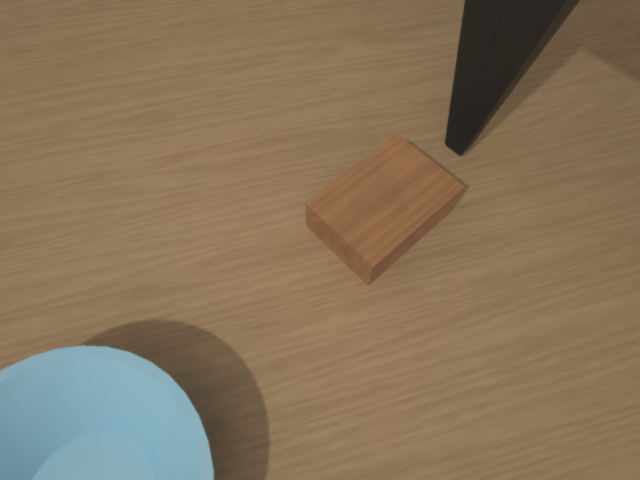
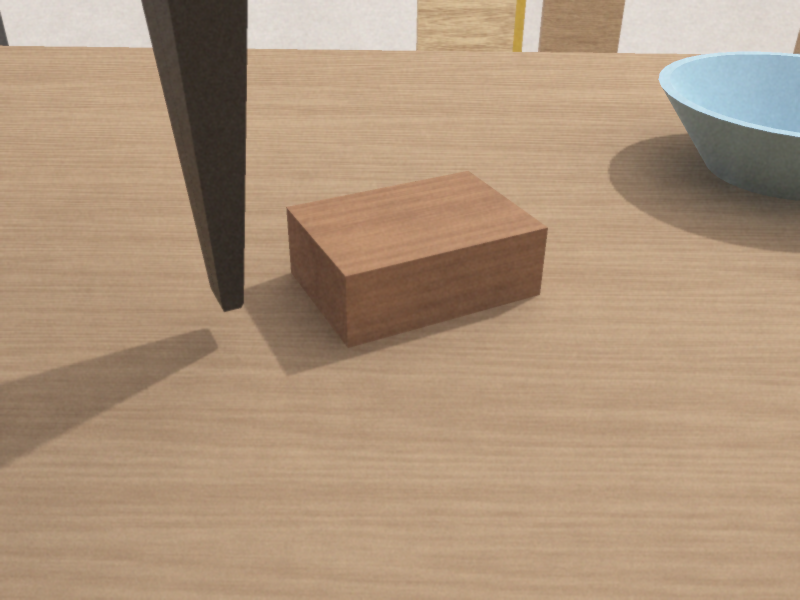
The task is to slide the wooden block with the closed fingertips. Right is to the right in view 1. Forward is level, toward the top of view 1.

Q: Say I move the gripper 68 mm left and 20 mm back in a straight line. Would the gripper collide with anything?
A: Yes
